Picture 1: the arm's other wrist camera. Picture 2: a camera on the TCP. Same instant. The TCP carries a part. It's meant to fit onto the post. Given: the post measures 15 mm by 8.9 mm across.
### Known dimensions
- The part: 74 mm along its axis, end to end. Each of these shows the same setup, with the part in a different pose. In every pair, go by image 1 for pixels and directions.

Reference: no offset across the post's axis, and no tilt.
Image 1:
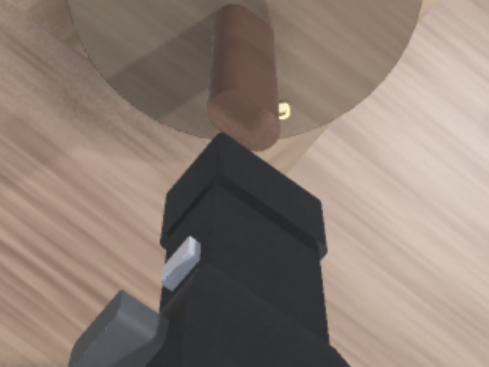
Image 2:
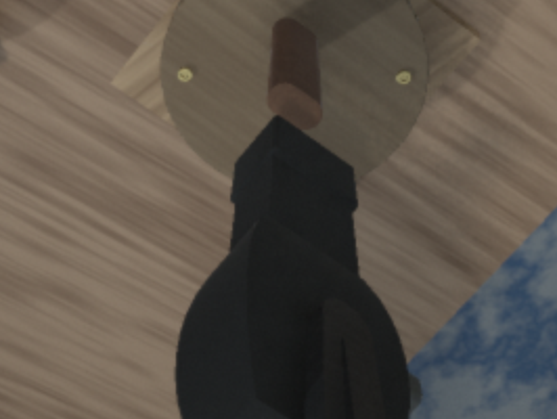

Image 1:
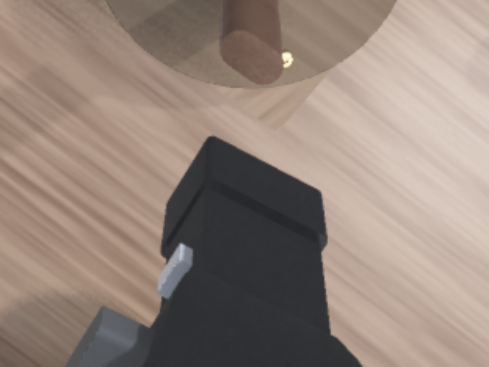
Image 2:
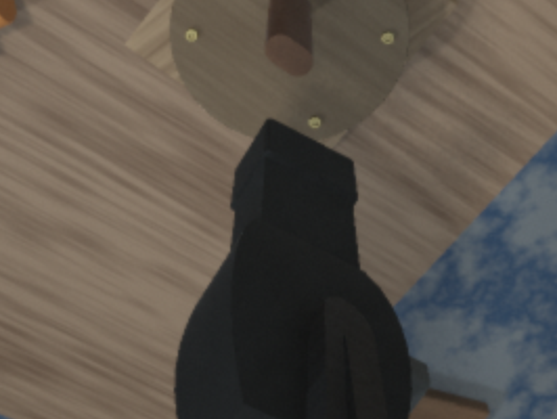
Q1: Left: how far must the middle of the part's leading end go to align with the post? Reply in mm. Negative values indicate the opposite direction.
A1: -1.7
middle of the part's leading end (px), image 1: (244, 199)
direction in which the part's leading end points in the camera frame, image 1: [-0.01, -0.26, 0.97]

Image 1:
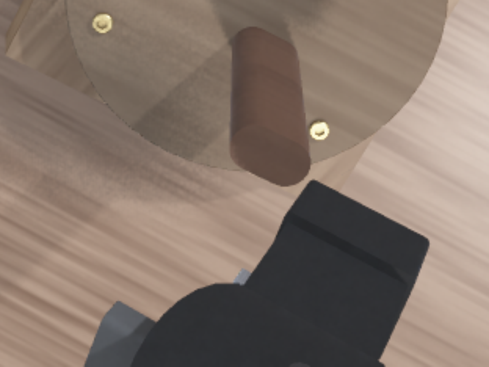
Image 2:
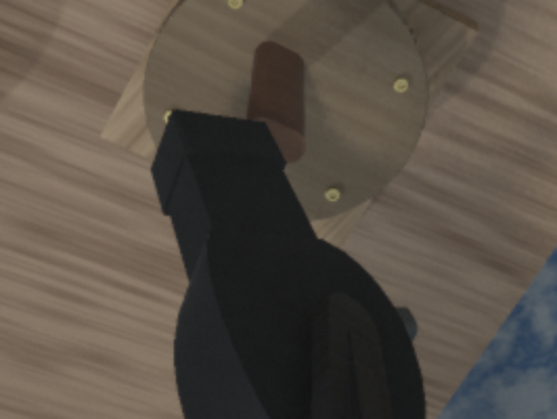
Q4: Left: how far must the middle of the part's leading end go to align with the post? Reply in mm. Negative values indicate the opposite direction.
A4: 12.1
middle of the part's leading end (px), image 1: (353, 247)
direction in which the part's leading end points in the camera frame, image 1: [0.31, -0.13, 0.94]
